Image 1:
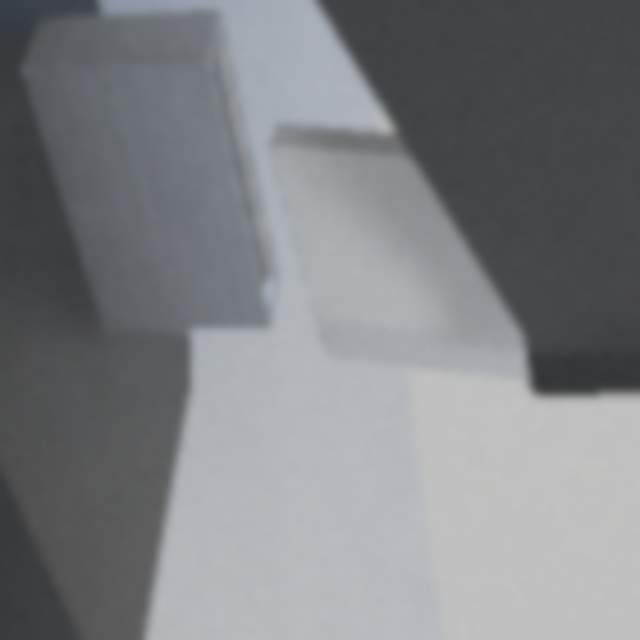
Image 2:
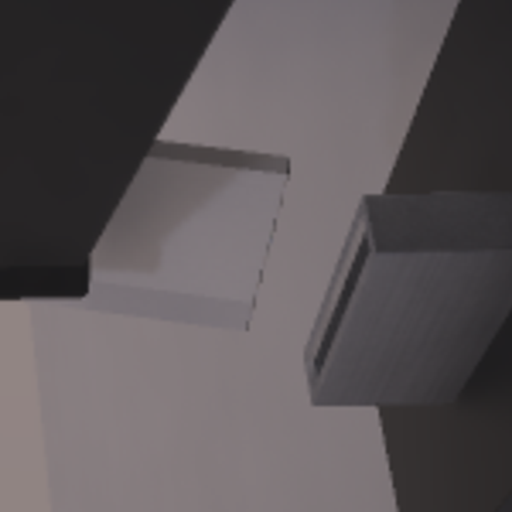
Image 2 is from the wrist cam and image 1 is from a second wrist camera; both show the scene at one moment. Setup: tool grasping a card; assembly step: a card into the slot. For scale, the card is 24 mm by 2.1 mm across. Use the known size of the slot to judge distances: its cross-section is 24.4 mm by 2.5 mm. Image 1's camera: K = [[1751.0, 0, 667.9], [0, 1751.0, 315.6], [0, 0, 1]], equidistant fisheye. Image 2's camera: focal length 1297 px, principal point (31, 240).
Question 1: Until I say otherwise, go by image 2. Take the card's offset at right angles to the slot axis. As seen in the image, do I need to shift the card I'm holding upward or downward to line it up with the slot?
downward
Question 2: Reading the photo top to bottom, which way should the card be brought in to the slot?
Toward the bottom
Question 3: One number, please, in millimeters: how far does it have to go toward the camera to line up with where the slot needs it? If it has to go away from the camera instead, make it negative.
+4.3 mm
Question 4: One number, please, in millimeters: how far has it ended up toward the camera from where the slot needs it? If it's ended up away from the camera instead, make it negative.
-4.3 mm
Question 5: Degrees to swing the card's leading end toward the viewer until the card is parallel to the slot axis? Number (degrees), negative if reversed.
-5
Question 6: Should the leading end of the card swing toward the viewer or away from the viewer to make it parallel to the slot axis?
away
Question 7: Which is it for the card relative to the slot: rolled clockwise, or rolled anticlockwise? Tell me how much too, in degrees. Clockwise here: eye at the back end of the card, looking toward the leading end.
5 deg anticlockwise
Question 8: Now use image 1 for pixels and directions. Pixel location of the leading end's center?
(302, 247)
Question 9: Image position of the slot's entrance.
(245, 176)
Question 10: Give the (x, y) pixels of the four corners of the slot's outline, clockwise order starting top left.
(220, 40), (273, 277), (269, 299), (215, 62)
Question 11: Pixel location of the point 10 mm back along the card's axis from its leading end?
(433, 261)
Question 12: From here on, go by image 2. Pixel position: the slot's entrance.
(335, 310)
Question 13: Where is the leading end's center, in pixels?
(267, 250)
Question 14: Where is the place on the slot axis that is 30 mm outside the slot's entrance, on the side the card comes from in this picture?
(2, 318)
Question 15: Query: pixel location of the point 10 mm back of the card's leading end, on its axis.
(160, 236)
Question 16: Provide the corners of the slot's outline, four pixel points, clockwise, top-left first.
(362, 222), (367, 248), (312, 384), (308, 361)
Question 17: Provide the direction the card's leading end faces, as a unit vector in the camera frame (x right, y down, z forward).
[0.99, 0.13, -0.08]
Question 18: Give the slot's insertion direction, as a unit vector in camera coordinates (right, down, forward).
[1.00, -0.02, 0.02]
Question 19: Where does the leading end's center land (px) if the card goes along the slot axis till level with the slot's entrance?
(321, 249)
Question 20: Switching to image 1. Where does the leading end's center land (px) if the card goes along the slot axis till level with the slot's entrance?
(234, 249)
